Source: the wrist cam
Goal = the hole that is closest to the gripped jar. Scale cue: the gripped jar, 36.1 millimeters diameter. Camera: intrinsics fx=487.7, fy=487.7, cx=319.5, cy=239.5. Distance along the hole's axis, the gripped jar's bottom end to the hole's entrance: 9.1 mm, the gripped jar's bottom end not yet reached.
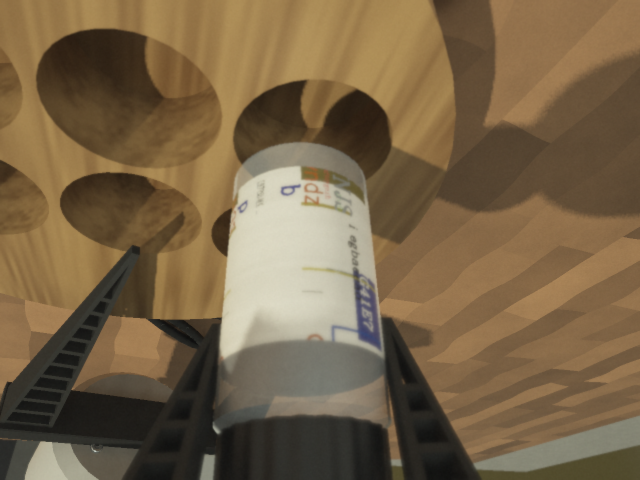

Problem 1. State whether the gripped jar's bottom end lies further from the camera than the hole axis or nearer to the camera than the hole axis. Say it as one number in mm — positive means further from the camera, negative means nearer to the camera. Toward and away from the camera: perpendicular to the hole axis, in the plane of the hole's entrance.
+5.9
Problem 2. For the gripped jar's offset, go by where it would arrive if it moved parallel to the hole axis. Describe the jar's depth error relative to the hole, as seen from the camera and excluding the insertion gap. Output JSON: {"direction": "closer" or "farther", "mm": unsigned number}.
{"direction": "farther", "mm": 5.9}
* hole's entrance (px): [313, 145]
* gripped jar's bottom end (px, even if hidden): [300, 184]
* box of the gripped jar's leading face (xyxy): [242, 142, 357, 218]
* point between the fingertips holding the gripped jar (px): [302, 328]
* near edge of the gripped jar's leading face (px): [298, 142]
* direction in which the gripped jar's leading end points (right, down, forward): [-0.03, -0.83, 0.56]
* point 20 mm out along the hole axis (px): [315, 201]
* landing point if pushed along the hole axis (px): [300, 160]
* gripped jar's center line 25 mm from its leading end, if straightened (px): [301, 260]
